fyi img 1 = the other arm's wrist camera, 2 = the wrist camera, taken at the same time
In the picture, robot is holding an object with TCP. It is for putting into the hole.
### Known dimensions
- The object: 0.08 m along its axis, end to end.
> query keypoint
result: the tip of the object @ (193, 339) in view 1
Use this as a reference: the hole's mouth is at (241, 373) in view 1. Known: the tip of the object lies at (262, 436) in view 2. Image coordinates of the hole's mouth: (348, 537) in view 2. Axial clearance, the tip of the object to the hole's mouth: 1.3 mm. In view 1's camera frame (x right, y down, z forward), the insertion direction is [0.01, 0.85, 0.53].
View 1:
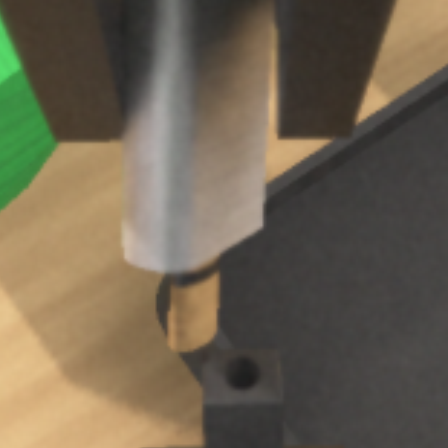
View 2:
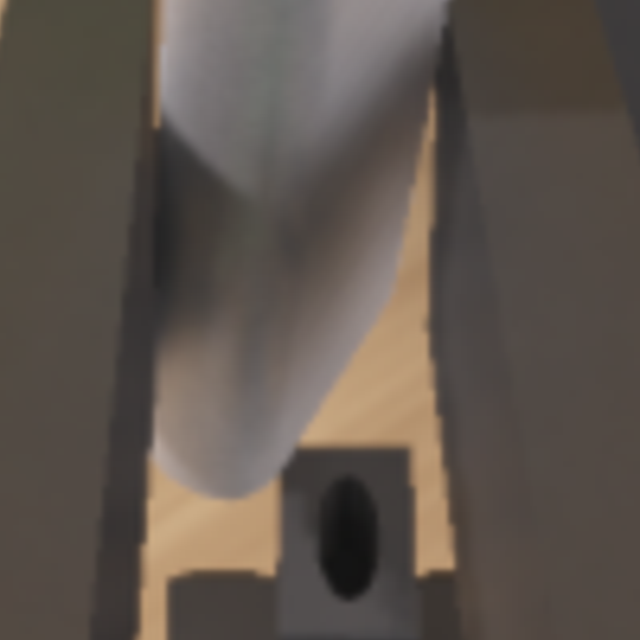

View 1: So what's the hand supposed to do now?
Tilt the object's tail end 3° left, pivoting on its leading end. Roll it 30° counterclockwise, as seen from its tail end. Move the object 5.6 mm right and 6.7 mm to the near side. Then push it straight in.

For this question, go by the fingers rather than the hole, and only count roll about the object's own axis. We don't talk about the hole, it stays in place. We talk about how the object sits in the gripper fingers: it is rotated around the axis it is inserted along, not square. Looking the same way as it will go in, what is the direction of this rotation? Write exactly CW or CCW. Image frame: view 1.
CW

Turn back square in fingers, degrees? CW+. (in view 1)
-30°
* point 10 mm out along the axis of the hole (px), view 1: (241, 290)
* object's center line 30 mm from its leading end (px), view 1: (199, 77)
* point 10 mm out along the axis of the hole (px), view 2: (353, 472)
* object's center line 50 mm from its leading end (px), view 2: (314, 23)
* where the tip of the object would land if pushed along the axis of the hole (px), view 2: (262, 445)
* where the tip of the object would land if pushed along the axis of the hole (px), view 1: (193, 349)

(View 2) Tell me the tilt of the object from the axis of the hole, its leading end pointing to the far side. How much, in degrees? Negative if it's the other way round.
1
